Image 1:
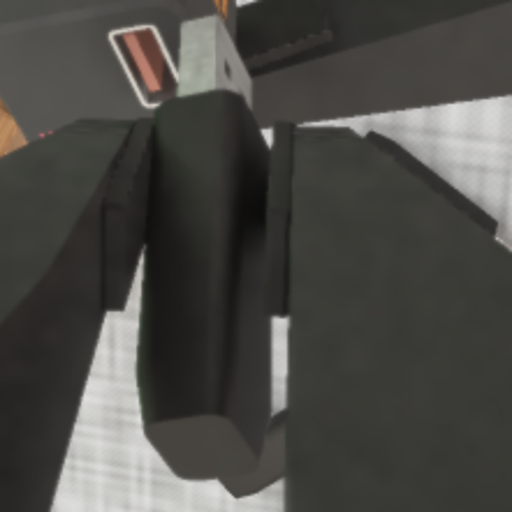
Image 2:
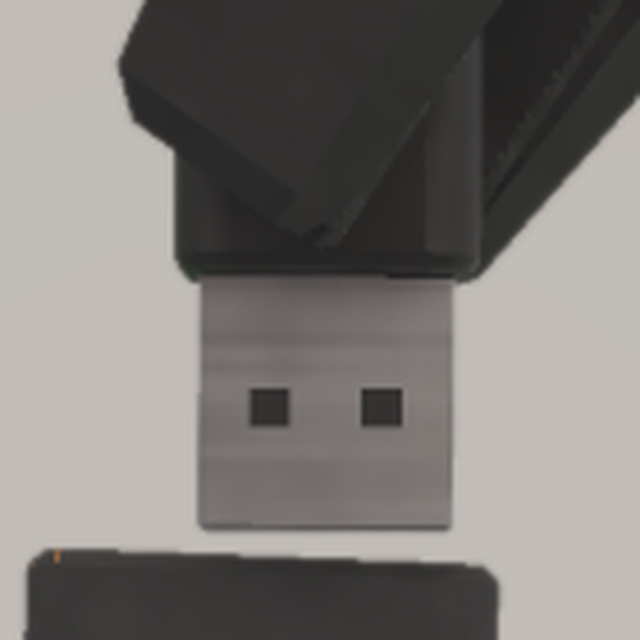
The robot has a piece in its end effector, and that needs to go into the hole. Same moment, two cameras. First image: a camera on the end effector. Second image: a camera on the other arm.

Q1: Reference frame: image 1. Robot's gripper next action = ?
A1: Shift the piece 8 mm to the left and 5 mm further from the camera. Then push it straight in.
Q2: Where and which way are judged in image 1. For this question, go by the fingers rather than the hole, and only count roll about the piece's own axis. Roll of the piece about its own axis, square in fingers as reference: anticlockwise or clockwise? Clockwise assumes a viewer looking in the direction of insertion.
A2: anticlockwise
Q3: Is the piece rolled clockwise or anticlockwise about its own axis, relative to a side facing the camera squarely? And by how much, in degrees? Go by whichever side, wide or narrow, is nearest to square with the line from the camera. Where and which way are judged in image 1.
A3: anticlockwise, 20.7°
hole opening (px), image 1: [149, 66]
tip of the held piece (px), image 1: [217, 52]
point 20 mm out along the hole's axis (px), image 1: [134, 199]
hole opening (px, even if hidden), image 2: [299, 560]
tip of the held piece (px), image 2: [324, 531]
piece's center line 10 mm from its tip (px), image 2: [326, 319]
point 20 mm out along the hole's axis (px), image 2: [315, 161]
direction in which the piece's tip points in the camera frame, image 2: [-0.01, 1.00, 0.05]
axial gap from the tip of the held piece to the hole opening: 1 mm
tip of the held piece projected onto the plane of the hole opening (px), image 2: [323, 555]
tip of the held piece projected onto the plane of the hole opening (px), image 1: [217, 44]
